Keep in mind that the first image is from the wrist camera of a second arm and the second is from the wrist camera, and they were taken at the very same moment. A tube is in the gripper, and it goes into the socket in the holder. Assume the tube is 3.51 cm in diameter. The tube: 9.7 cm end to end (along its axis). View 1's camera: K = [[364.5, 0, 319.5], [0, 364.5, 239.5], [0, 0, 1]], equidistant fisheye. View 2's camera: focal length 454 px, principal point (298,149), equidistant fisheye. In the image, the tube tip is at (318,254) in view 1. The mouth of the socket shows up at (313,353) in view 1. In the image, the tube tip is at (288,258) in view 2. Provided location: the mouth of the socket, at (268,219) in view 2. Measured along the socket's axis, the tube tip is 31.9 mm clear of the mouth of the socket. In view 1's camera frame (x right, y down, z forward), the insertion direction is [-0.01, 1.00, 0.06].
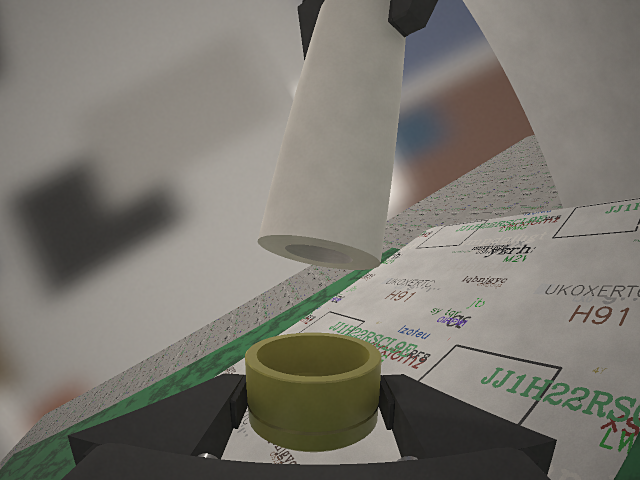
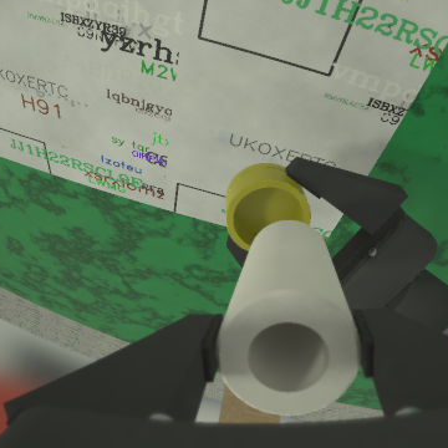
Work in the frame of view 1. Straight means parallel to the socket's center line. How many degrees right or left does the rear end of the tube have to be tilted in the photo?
10° left.
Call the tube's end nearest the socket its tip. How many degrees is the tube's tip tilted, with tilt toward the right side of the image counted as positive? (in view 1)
-10°
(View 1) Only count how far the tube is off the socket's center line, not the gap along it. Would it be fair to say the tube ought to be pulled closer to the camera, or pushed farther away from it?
pushed
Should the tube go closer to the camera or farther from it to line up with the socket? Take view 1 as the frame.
Farther
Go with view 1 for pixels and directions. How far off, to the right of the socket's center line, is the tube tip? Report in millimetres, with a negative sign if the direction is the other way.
1.5
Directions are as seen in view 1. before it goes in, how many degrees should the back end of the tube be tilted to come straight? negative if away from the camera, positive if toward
+18°
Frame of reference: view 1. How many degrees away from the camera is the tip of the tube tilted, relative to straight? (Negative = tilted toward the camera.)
-18°
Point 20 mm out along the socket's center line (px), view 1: (313,291)
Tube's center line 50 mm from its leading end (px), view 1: (346,108)
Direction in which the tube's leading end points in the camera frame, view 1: [-0.18, 0.95, -0.25]
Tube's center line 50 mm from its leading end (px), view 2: (288,295)
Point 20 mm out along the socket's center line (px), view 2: (272,240)
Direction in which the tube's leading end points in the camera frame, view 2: [-0.02, -0.01, 1.00]
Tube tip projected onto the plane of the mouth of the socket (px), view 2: (280,223)
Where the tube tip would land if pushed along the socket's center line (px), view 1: (317,360)
